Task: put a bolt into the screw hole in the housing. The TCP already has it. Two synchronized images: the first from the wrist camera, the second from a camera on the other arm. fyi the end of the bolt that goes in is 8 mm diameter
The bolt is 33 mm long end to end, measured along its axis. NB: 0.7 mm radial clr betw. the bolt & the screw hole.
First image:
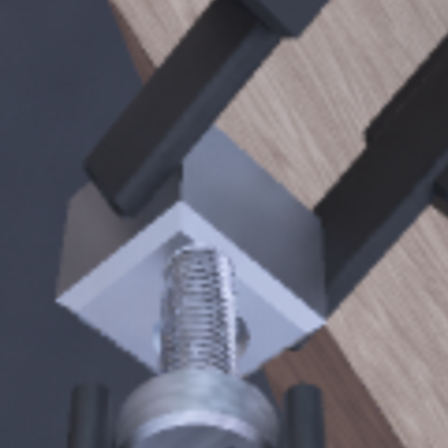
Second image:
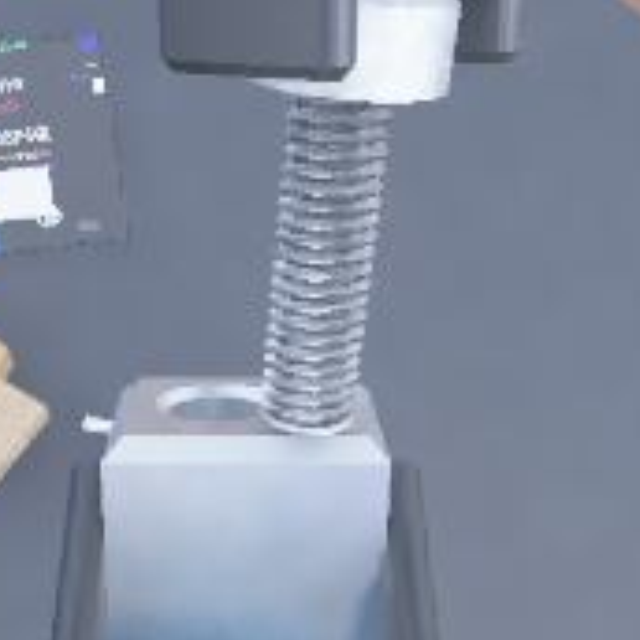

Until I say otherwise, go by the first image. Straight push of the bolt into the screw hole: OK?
Not yet. Tilt the bolt's back end 7° away from the camera, pivoting on its tip. Move the bolt 10.4 mm away from the camera. Then slide it straight in.
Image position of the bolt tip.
[199, 273]
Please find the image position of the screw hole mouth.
[200, 338]
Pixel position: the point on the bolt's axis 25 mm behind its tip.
[197, 422]
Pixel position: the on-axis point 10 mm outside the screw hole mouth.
[198, 400]
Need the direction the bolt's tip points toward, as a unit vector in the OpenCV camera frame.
[0.02, -0.70, 0.71]
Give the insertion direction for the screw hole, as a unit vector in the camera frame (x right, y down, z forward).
[0.03, -0.79, 0.62]
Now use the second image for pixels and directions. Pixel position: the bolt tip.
[306, 417]
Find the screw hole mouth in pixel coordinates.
[218, 402]
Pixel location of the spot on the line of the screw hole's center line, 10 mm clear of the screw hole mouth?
[217, 289]
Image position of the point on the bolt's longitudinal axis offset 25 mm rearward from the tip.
[340, 104]
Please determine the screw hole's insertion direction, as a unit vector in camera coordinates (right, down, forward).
[0.00, 0.90, 0.43]
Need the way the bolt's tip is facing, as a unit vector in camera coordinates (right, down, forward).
[-0.08, 0.85, 0.52]
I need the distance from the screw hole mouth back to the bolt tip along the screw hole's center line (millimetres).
0.9 mm
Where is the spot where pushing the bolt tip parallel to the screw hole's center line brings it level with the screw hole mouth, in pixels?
[305, 427]
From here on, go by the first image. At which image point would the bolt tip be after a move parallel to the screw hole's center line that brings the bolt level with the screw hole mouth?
[199, 267]
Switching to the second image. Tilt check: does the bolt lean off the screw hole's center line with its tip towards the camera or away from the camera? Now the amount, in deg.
away, 6°
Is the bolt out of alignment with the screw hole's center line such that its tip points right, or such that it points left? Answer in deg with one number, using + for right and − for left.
-4
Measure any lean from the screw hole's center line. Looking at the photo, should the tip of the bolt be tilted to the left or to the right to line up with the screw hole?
To the right.
